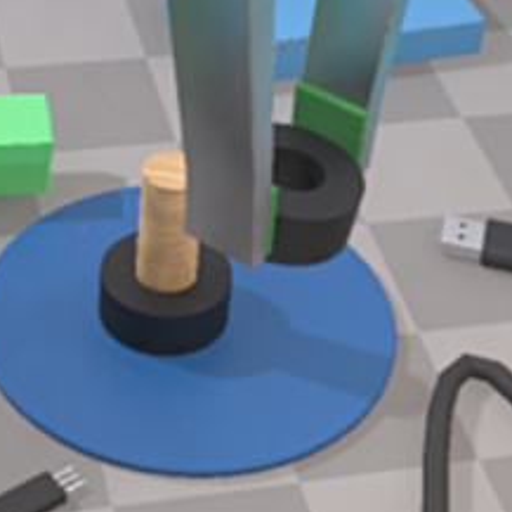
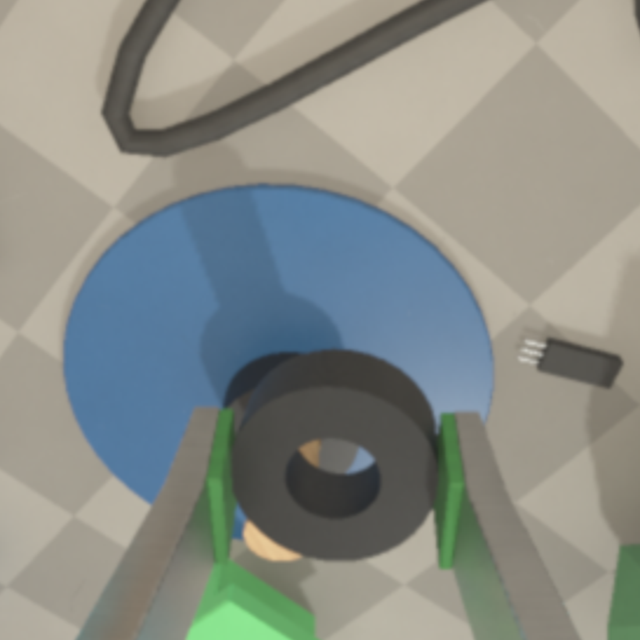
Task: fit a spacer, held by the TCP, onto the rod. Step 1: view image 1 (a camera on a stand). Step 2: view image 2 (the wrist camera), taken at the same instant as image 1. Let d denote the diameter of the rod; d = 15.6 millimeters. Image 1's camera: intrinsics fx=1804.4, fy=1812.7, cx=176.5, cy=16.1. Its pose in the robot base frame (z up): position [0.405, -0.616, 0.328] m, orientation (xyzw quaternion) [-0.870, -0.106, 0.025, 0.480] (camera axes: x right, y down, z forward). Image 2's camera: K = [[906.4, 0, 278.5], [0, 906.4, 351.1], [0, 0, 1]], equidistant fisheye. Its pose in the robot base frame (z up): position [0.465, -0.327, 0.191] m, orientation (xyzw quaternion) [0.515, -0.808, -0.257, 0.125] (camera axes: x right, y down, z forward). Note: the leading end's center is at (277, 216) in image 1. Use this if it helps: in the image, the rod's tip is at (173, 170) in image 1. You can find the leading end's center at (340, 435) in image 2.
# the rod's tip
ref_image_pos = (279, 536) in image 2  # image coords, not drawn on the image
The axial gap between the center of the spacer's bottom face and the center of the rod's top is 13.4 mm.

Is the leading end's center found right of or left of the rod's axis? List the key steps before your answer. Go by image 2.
Leading end at (340, 435), rod at (279, 536)
Gap along the axis ≈ 13.4 mm
Pushed straight on, it lands at (340, 392)
Its miss has a component of 52.4 px right
Scale that way ≈ 4.9 px/mm
Offset = 52.4 / 4.9 = 10.7 mm
Answer: Right
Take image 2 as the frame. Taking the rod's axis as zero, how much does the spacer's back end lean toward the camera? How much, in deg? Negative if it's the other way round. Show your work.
If it were straight, the spacer would be seen about 38° from end-on
It's seen about 32° from end-on
Its back end leans 38 - 32 = 6° toward the camera, so its leading end points away from the camera
Answer: +6
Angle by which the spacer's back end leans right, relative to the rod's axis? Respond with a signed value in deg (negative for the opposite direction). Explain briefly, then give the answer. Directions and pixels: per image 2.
Leading end at (340, 435)
10 mm back along its center line: (335, 466)
If it were straight, that would be at (339, 472)
The difference has a component of 4.9 px left
At about 5.88 px/mm, that's 4.9 / 5.88 = 0.8 mm
Its back end leans asin(0.8 / 10) = 5° that way, so its leading end points right
Answer: -5
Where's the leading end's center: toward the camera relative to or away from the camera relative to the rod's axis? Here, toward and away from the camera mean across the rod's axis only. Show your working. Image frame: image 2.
Image 2: leading end at (340, 435), rod at (279, 536)
Image 1: leading end at (277, 216), rod at (173, 170)
Let g be the gap along the axis, d the offset away from image 2's camera, and s the offset to the right in image 2
s ≈ 10.7 mm
In image 2 it looks -18.8 mm out along the axis: 0.71 g + 0.71 d - 0.03 s = -18.8
In image 1 it looks 24.9 mm across the axis (right is positive): -0.8 d - 0.6 s = 24.9
Solving: g = 13.1 mm, d = -39.1 mm
Answer: Toward
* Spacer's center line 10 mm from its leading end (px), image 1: (287, 183)
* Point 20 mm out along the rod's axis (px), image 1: (178, 105)
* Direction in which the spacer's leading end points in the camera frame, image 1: [-0.20, 0.82, 0.54]
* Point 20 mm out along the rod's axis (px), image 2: (273, 604)
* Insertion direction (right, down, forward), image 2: [0.06, -0.54, 0.84]
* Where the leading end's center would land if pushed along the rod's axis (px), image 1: (272, 260)
